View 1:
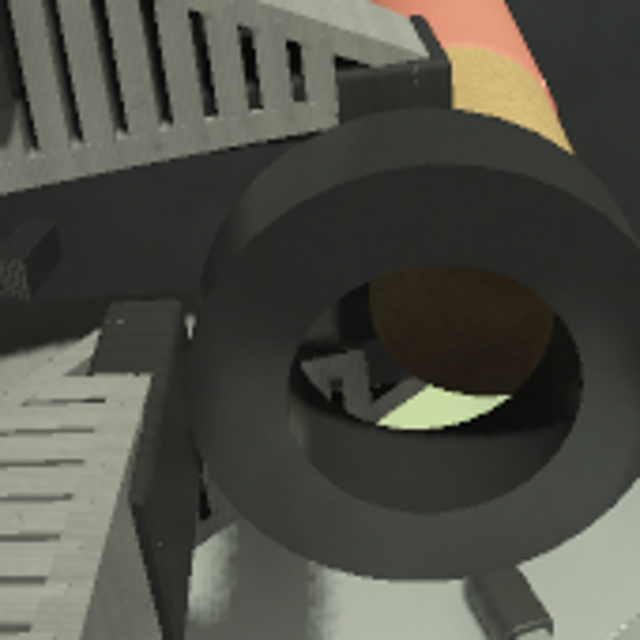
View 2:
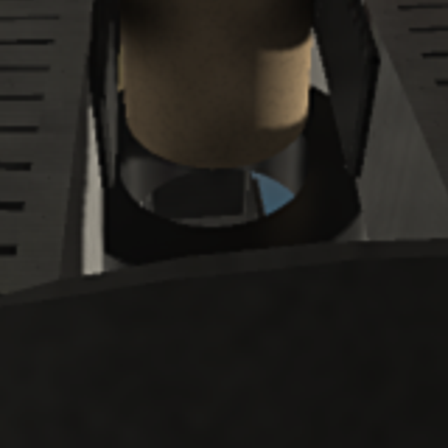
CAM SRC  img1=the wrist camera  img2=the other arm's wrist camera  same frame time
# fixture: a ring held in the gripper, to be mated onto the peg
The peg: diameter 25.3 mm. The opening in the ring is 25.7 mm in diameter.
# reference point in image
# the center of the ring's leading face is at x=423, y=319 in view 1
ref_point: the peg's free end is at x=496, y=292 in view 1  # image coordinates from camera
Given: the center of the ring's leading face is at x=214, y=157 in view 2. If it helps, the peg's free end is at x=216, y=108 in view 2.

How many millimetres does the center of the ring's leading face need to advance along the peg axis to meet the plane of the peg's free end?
2.6 mm

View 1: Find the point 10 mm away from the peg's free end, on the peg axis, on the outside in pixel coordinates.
x=511, y=348

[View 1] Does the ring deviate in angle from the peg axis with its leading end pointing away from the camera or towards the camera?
away

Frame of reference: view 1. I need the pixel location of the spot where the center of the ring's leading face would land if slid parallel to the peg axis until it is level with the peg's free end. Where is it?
x=421, y=305

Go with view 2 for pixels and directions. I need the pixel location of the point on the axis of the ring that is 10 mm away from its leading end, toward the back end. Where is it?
x=217, y=209

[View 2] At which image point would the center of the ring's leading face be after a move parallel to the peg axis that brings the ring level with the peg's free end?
x=214, y=143

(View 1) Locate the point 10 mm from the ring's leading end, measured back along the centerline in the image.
x=432, y=374

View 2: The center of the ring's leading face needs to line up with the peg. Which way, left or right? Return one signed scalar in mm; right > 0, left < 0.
0.2

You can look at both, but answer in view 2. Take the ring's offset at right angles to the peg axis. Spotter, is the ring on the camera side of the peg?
Yes
